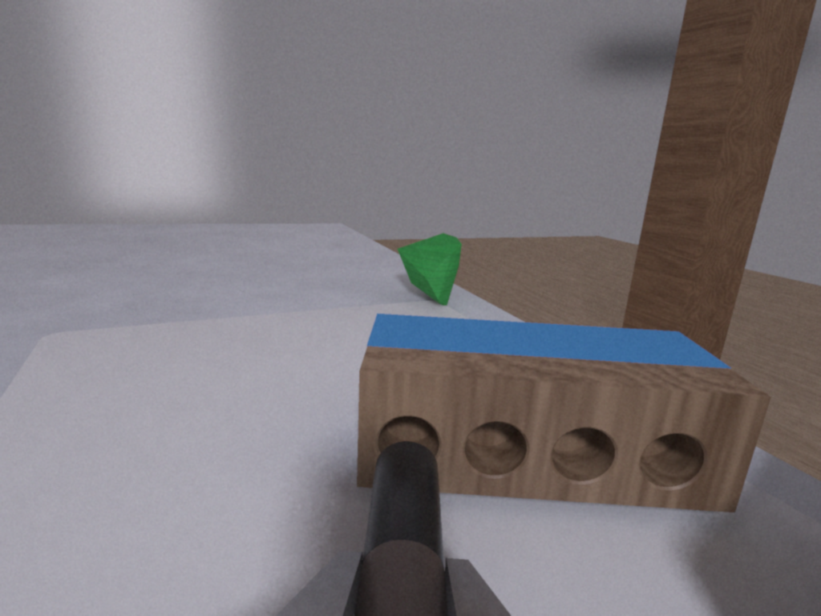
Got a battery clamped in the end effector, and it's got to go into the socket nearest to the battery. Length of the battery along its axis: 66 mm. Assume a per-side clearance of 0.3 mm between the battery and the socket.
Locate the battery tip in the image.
[406, 467]
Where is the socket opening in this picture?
[408, 444]
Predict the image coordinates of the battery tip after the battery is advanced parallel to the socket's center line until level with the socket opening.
[407, 452]
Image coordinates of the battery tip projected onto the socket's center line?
[407, 460]
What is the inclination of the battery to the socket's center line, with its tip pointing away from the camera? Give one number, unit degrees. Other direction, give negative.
1
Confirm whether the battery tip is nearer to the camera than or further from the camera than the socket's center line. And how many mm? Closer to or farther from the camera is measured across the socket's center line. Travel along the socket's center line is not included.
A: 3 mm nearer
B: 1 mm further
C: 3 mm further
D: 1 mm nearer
C
